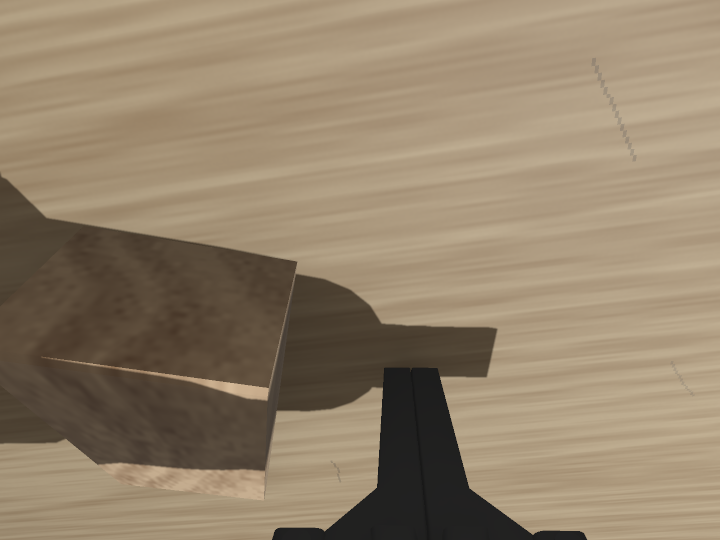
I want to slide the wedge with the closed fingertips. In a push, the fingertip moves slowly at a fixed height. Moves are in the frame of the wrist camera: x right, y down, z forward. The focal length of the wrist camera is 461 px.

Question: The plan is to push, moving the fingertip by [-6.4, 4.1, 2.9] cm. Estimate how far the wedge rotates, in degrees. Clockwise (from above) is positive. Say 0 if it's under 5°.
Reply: 26
